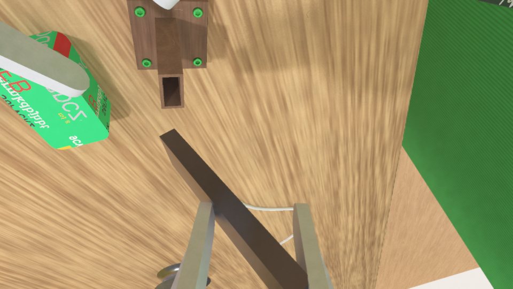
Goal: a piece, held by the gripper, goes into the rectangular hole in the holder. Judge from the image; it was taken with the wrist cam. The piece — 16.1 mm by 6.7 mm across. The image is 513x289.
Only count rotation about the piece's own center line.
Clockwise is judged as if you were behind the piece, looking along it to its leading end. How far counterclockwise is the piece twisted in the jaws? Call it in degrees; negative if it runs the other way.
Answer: 12
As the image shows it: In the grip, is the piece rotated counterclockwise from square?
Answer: yes
